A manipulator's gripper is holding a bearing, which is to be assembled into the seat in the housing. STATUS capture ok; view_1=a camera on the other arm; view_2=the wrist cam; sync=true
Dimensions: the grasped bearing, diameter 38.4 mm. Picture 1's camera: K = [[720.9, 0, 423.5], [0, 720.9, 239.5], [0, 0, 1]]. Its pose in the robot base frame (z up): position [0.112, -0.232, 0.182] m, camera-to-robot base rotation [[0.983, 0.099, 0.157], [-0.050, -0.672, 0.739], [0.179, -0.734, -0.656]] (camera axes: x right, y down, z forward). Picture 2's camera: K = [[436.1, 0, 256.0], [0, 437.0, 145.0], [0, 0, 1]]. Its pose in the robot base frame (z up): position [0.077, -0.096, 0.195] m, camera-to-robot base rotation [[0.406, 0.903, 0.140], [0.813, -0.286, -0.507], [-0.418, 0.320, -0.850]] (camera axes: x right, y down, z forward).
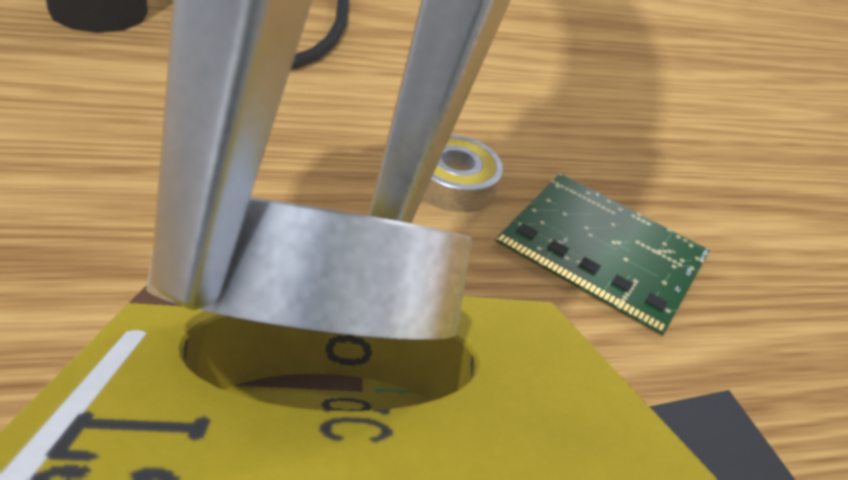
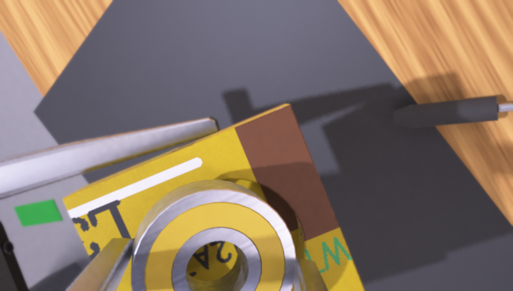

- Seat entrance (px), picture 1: (333, 346)
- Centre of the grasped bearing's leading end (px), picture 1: (306, 308)
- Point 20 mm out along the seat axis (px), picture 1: (344, 200)
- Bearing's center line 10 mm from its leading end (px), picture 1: (319, 230)
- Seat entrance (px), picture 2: (233, 250)
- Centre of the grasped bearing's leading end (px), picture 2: (209, 253)
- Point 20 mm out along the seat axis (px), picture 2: (232, 280)
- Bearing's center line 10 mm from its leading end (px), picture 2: (216, 268)
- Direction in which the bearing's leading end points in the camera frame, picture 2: [-0.26, -0.10, 0.96]
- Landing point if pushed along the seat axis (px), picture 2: (211, 244)
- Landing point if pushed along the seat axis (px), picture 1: (303, 358)
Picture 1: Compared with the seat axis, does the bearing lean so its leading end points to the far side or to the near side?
Near side
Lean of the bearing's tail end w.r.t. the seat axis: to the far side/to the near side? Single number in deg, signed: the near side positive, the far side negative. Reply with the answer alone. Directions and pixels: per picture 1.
-12
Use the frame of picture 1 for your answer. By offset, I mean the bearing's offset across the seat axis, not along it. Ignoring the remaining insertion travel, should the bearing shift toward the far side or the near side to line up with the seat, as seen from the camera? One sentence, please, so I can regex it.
It should shift toward the far side.
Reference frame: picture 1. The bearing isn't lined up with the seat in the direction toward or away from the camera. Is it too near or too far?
Too near
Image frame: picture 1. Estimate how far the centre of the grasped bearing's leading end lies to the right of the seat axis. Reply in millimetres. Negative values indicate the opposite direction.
-3.8
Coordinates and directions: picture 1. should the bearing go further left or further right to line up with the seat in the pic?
further right
